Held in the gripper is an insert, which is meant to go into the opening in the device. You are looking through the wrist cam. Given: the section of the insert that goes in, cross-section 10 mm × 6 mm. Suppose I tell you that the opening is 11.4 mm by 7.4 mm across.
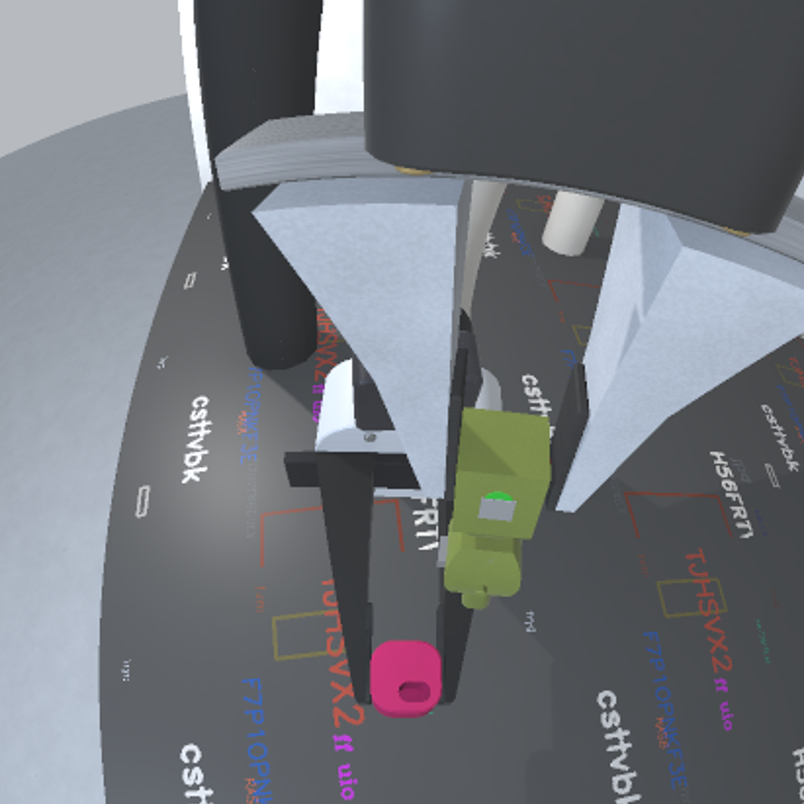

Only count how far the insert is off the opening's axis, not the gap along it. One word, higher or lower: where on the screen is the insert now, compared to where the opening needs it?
higher
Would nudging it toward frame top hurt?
Yes
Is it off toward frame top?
Yes
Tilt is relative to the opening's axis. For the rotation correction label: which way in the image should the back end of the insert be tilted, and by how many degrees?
Right, 5.7°
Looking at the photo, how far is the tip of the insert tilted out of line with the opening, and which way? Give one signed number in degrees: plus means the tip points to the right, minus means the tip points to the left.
5.7°
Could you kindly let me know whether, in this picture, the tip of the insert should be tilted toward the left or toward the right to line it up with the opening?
The tip should be tilted toward the left.
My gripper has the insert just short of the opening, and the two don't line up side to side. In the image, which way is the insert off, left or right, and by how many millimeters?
Right, 20.5 mm
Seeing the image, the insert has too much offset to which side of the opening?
The right
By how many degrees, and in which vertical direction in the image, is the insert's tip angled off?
7.0° down
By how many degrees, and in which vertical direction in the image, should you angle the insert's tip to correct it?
7.0° up
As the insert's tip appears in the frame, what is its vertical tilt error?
Tip tilted down
